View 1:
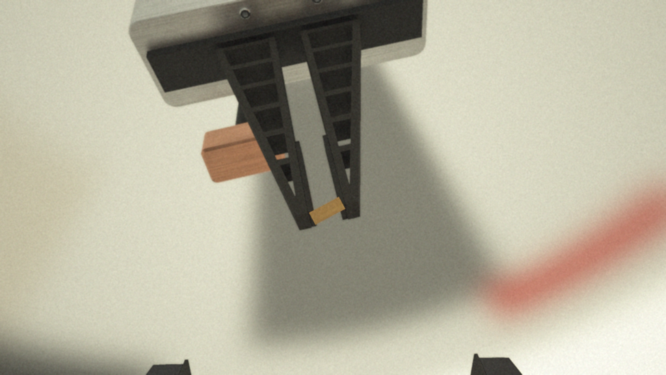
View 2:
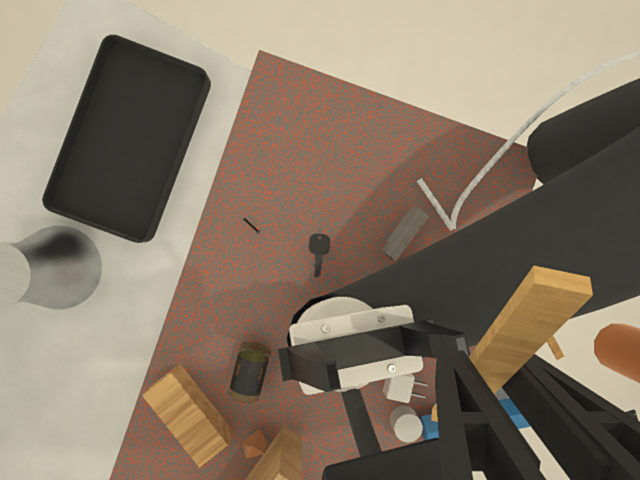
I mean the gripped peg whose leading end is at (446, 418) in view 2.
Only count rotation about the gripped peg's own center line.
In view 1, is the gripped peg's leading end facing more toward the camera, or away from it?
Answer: toward

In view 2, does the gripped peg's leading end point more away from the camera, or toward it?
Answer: away

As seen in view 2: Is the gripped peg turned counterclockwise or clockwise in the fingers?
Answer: clockwise

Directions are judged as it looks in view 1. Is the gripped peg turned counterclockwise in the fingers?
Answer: yes
